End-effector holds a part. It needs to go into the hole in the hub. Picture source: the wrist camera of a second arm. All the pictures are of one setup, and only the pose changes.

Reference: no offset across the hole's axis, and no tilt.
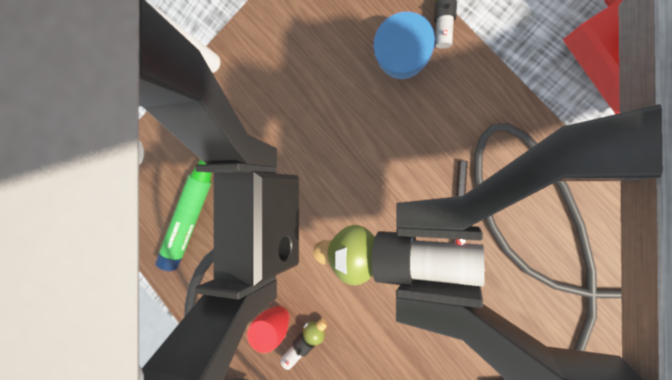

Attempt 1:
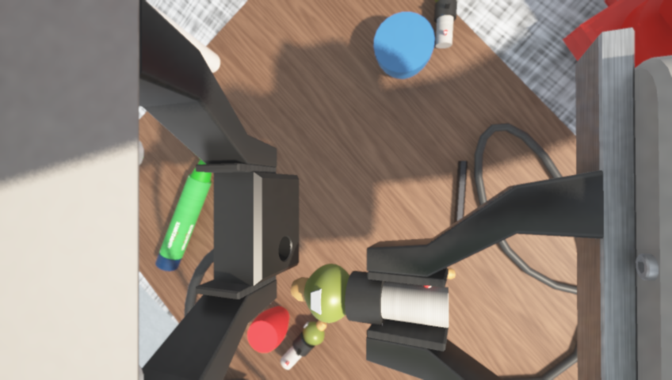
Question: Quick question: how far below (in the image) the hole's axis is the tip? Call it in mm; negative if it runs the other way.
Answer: +11.8

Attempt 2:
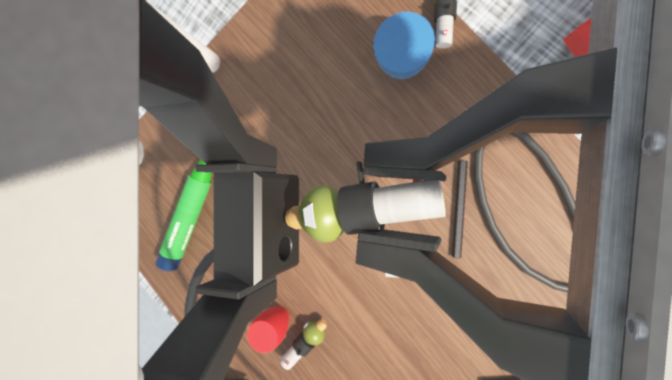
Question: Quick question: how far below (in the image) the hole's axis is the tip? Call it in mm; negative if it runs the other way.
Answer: -9.6

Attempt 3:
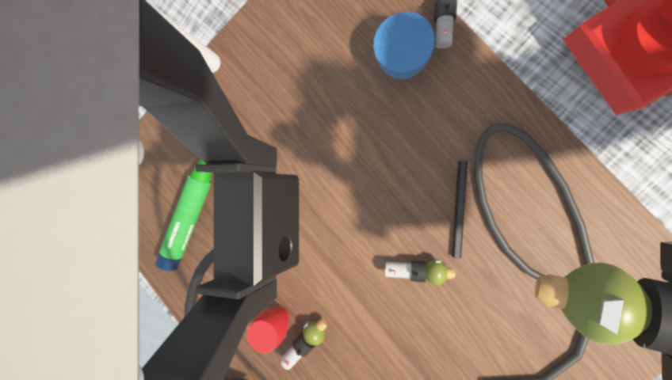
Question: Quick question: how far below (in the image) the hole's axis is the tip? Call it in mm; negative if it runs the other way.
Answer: +4.1

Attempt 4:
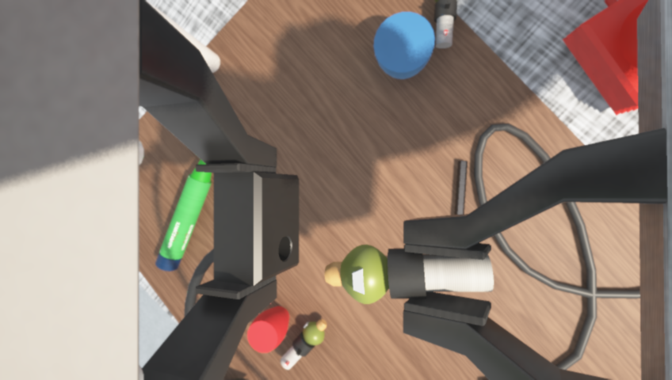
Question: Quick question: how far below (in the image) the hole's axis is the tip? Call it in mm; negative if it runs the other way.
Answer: +6.5

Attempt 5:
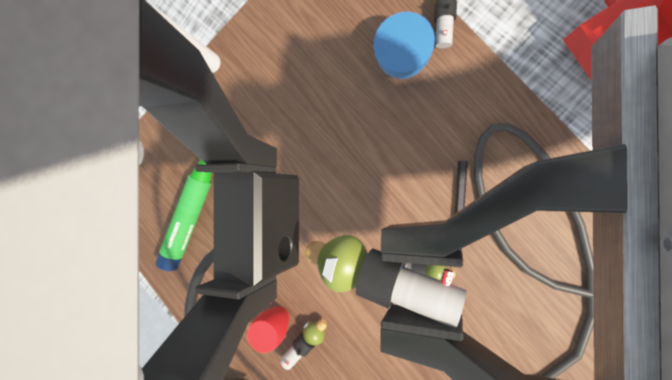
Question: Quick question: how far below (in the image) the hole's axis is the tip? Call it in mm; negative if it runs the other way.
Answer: -0.4

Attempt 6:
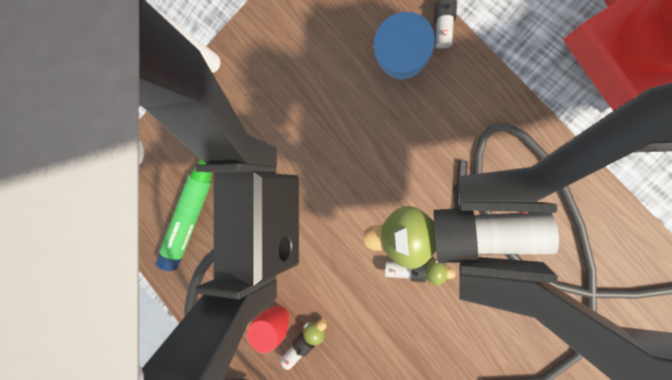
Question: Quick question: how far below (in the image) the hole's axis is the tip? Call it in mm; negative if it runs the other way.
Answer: -4.9

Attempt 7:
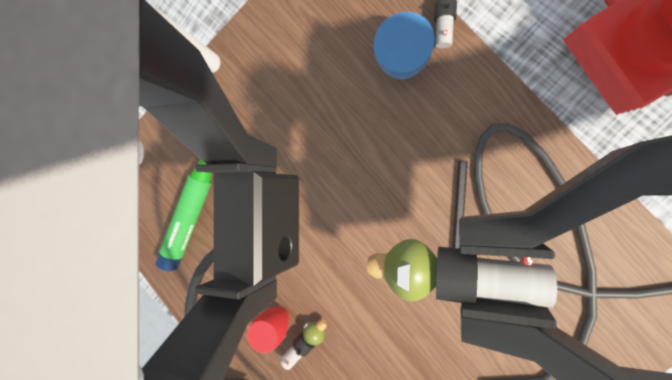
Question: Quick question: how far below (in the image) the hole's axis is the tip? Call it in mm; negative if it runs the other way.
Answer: +2.5
